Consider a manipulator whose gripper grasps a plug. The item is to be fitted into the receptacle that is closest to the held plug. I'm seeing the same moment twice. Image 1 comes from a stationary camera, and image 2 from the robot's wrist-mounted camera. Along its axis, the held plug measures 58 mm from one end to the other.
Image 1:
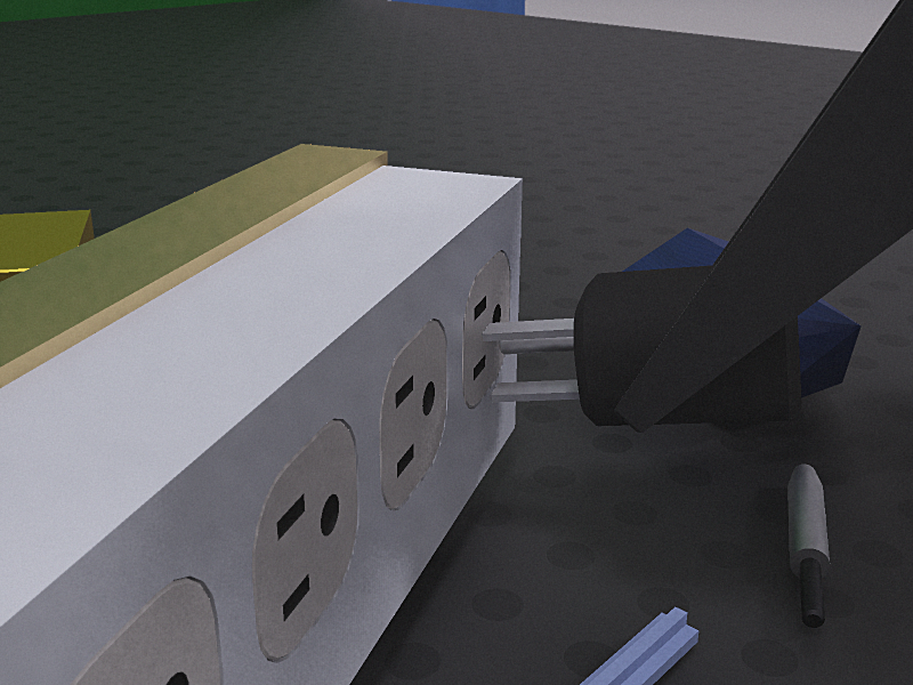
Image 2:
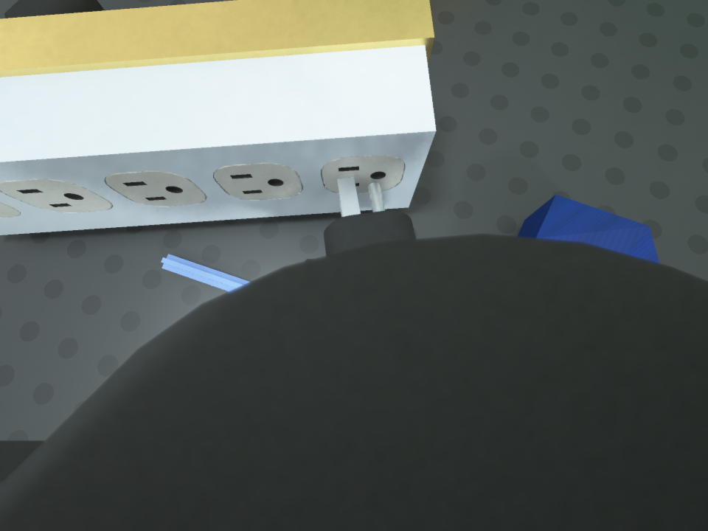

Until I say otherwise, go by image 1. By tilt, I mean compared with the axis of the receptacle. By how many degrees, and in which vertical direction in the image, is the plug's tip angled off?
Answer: 11° down
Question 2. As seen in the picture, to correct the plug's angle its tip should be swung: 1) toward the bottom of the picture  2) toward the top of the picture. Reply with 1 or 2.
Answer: 2
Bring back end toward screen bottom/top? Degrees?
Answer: Toward screen bottom, 11°
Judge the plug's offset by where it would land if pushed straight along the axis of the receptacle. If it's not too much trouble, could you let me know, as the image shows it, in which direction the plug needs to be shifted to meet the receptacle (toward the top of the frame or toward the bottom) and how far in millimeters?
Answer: Toward the top of the frame, 5 mm
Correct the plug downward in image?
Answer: No
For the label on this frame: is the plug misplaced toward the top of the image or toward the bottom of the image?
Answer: Bottom
